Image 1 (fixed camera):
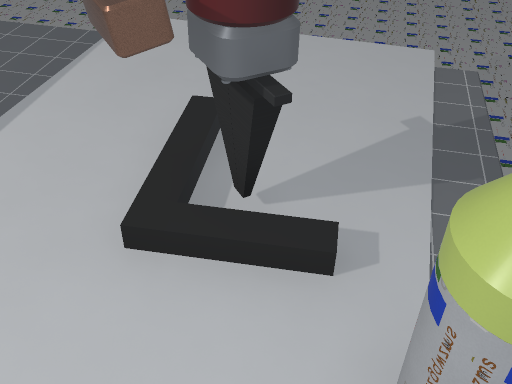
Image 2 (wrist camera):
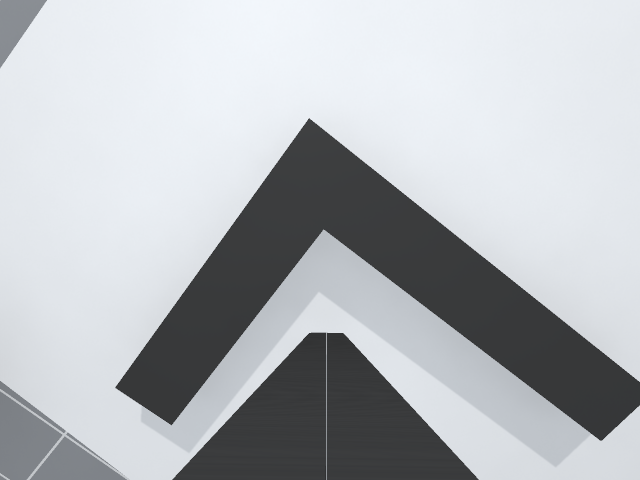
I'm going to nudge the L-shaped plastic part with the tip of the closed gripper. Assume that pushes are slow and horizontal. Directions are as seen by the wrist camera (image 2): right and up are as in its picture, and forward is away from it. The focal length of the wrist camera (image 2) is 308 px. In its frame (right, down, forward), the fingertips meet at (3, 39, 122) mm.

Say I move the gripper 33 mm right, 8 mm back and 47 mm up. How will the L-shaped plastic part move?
It slides along with almost no turn.
